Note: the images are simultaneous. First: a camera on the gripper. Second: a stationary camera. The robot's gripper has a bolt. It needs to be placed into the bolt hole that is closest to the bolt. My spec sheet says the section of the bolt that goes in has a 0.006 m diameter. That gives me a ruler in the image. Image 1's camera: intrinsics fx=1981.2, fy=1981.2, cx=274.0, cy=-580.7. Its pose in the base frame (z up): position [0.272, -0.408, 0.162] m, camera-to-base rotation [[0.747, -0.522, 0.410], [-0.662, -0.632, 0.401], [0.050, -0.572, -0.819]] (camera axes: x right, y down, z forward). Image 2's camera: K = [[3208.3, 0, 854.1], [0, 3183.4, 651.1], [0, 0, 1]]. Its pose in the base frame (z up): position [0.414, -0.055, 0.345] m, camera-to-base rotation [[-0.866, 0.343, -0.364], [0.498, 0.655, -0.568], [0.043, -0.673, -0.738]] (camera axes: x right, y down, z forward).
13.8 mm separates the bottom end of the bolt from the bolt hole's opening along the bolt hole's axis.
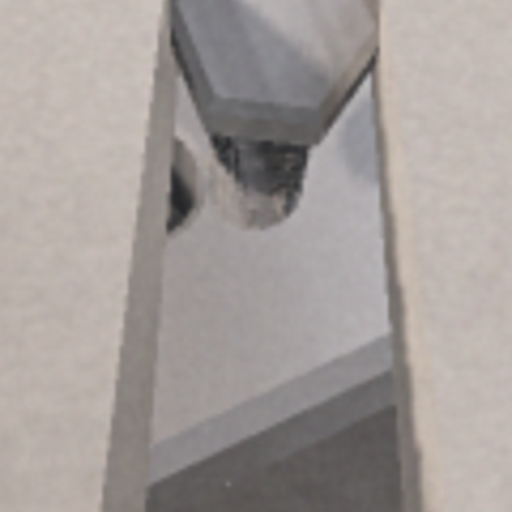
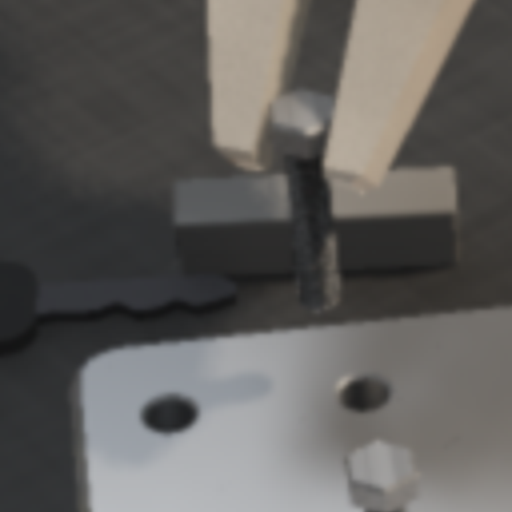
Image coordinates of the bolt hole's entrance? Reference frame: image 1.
[145, 180]
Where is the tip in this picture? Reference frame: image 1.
[254, 181]
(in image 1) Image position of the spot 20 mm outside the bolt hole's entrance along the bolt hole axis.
[144, 93]
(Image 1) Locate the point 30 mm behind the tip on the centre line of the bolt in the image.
[272, 37]
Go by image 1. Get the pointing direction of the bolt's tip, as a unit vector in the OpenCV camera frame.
[-0.04, 0.55, 0.83]
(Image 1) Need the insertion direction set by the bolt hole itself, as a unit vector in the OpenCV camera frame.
[-0.05, 0.57, 0.82]
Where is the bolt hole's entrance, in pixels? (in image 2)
[363, 392]
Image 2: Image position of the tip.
[318, 298]
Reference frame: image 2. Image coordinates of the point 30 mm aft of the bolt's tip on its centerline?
[304, 131]
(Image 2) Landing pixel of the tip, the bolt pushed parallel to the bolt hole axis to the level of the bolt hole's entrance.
[325, 368]
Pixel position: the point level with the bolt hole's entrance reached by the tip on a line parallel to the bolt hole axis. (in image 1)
[246, 234]
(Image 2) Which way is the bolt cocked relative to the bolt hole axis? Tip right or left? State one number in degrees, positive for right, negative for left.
-1
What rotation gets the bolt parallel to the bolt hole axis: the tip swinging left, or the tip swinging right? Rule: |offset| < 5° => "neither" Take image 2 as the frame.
neither
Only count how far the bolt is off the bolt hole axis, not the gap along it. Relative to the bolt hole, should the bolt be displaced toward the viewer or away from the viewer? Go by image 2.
Toward the viewer
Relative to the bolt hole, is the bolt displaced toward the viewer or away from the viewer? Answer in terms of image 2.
Away from the viewer
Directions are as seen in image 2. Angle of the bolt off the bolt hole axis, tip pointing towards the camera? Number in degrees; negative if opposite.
1
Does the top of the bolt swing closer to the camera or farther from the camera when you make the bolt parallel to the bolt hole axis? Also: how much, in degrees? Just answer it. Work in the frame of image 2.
closer, 1°
